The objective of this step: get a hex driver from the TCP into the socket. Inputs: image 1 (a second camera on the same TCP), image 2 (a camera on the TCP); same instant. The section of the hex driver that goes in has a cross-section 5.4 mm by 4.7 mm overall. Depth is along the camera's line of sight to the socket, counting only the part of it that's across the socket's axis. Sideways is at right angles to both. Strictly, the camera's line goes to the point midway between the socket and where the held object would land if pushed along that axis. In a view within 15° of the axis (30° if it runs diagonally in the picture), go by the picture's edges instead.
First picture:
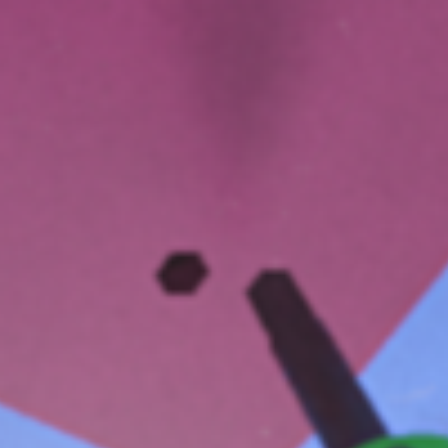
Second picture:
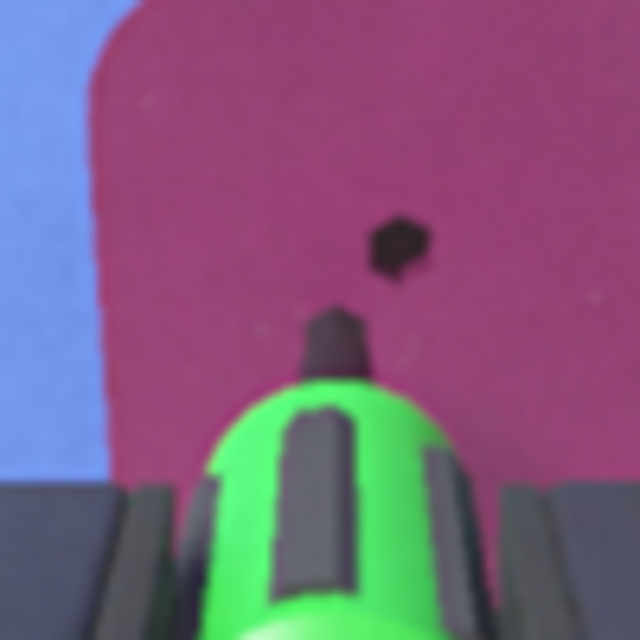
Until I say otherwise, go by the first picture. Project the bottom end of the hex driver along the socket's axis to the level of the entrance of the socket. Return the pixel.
(253, 254)

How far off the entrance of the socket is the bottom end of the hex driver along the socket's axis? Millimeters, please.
7.6 mm

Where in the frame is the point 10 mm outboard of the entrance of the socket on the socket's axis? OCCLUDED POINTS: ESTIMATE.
(201, 322)

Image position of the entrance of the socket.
(182, 273)

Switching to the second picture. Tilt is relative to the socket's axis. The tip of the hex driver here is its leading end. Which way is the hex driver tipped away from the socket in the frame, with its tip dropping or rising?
rising

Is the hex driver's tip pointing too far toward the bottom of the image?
No

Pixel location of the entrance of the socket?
(400, 250)

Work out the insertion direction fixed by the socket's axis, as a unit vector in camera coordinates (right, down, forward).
[0.00, -0.21, 0.98]

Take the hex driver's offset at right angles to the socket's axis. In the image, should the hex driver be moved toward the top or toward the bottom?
Top

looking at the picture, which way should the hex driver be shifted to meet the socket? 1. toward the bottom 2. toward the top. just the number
2

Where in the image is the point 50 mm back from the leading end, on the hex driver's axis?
(336, 568)

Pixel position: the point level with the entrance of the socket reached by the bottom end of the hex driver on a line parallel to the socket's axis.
(336, 316)

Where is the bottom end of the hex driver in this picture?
(336, 337)

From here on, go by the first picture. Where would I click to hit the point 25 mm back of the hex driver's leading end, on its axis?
(344, 419)

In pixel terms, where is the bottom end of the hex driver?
(270, 290)

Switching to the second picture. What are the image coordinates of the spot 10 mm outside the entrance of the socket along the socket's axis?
(403, 274)

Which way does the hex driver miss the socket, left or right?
left

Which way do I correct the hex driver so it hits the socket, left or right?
right
